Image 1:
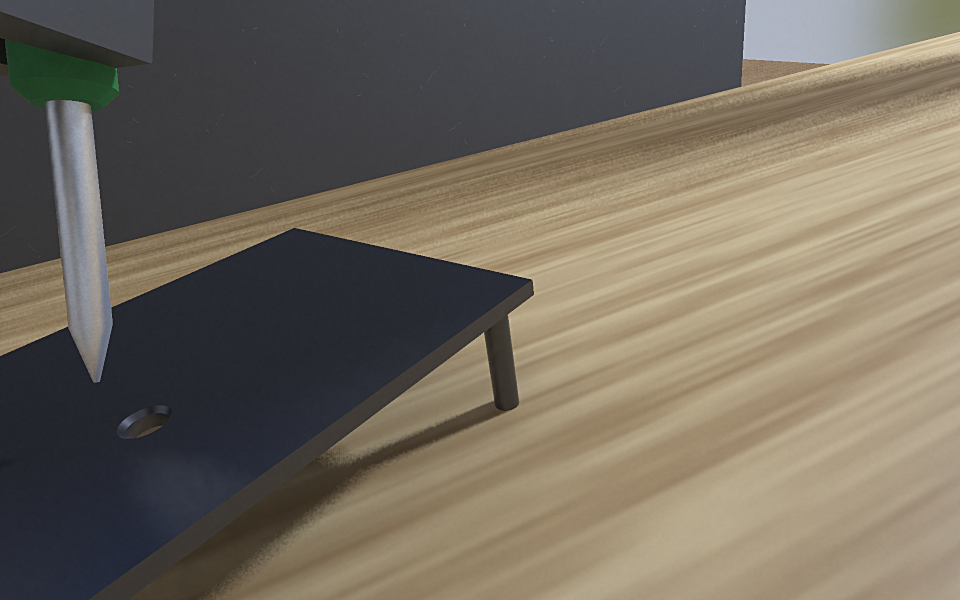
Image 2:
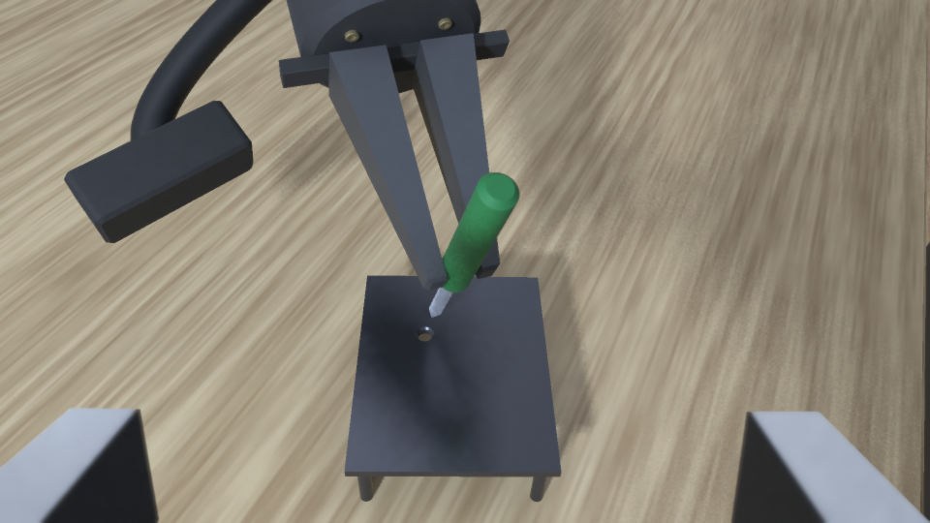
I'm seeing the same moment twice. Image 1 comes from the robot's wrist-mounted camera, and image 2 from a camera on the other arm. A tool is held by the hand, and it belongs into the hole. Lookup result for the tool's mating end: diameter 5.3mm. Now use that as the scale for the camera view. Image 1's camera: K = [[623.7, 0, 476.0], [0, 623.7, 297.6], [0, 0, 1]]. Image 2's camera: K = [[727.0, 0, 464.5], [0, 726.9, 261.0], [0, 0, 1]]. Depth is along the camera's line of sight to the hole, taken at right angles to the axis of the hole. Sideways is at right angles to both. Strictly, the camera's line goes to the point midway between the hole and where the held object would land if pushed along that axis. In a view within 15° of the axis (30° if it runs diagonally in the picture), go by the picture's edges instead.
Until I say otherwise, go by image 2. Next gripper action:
Swing the tool's upper end 11° left and 21° farther from the camera, pivoting on its tip. Shift the tool 3 mm left and 3 mm closer to the camera. Then slide it straight in.
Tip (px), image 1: (96, 381)
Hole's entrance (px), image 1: (144, 421)
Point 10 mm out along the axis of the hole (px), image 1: (117, 363)
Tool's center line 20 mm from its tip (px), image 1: (81, 238)
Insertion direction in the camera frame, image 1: [0.13, 0.88, 0.45]
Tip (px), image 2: (432, 316)
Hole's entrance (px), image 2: (424, 334)
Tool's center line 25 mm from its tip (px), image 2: (444, 292)
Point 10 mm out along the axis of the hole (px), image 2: (424, 317)
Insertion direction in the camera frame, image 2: [-0.03, 0.72, 0.69]
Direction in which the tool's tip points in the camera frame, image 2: [-0.23, 0.42, 0.88]
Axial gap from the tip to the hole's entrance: 8 mm
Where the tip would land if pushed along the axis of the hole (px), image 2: (432, 329)
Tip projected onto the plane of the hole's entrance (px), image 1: (118, 425)
